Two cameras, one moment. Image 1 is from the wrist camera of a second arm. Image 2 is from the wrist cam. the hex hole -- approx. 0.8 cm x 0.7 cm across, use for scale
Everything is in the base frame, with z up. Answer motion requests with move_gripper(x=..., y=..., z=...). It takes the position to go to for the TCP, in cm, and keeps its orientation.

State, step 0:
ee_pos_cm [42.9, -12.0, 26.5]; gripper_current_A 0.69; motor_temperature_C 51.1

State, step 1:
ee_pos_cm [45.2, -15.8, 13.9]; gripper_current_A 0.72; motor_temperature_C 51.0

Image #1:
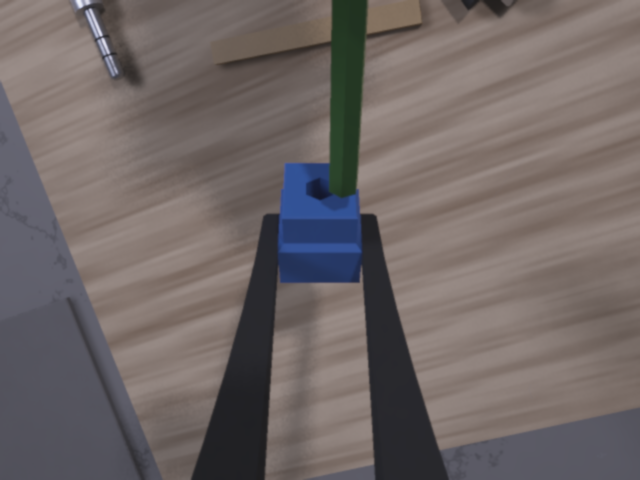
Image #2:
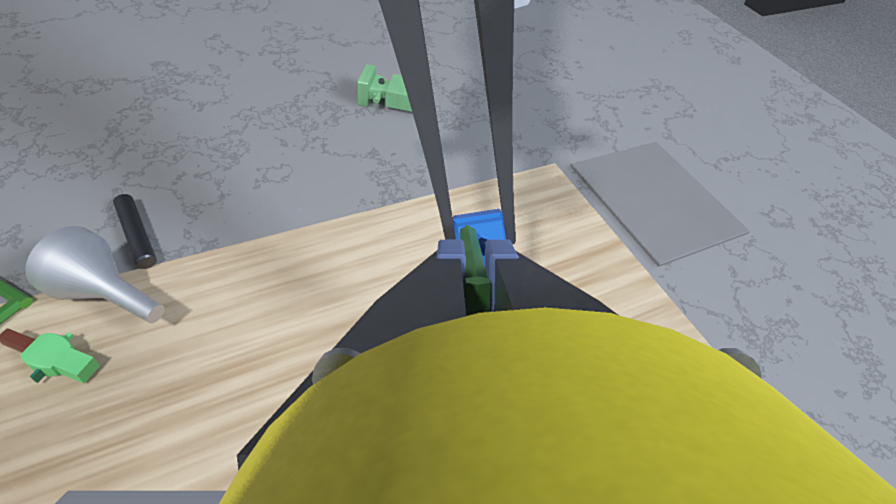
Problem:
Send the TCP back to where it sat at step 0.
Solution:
move_gripper(x=42.9, y=-12.0, z=26.5)
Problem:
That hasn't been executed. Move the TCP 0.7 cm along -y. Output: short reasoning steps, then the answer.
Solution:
Now at [45.2, -15.8, 13.9]
Move by [0.0, -0.7, 0.0]
x: 45.2 + 0.0 = 45.2
y: -15.8 - 0.7 = -16.5
z: 13.9 + 0.0 = 13.9
Answer: move_gripper(x=45.2, y=-16.5, z=13.9)
